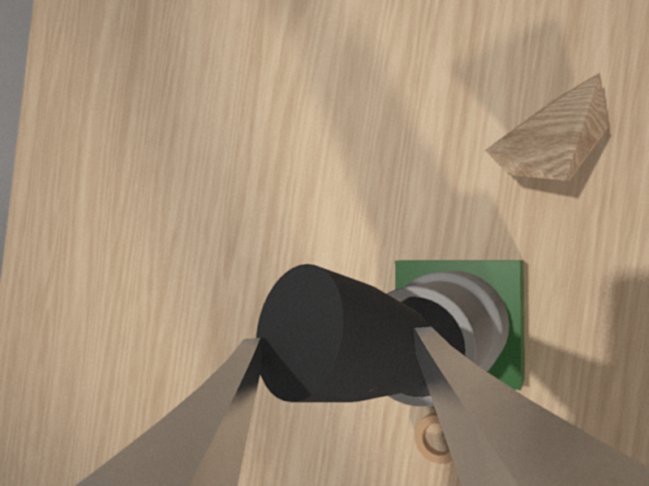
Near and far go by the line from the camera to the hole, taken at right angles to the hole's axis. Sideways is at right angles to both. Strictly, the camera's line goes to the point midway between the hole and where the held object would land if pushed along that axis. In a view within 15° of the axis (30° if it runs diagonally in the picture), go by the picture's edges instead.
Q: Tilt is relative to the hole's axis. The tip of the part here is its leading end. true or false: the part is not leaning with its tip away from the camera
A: true
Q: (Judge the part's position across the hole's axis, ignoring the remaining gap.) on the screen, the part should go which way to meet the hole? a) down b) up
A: a
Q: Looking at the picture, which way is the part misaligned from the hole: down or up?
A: Up
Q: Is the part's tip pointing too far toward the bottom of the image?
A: Yes
